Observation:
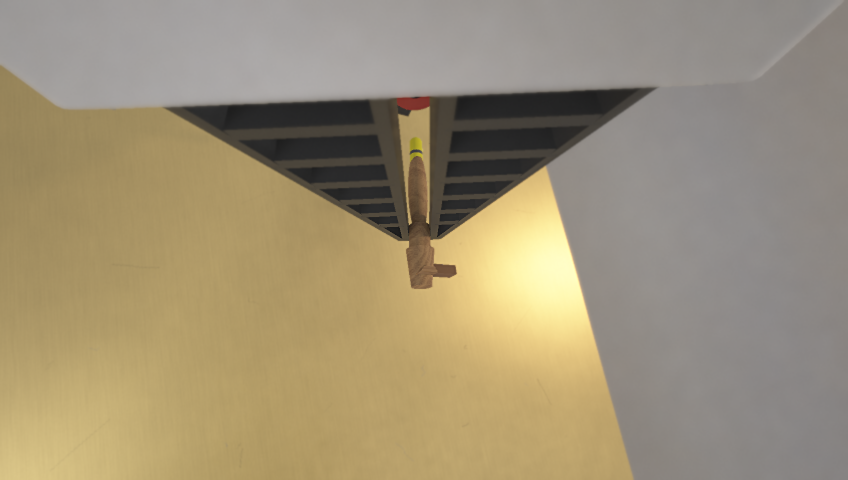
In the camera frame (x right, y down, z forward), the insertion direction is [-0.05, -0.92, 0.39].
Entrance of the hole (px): [415, 92]
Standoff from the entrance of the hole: 13.5 mm

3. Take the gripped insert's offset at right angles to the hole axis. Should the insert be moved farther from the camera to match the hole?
No

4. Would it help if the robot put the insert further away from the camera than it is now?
No
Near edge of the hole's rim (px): [414, 87]
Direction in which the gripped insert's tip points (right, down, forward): [-0.04, -0.94, 0.34]
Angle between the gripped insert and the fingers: 92°
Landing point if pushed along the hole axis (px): [414, 115]

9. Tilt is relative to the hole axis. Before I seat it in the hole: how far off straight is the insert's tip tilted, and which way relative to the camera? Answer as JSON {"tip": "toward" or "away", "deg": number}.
{"tip": "toward", "deg": 3}
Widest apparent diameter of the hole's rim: 15 px
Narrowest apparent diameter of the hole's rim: 12 px
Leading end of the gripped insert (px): [415, 140]

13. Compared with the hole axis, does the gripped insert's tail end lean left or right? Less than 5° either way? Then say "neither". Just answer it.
neither
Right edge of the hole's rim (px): [422, 92]
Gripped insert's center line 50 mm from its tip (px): [420, 254]
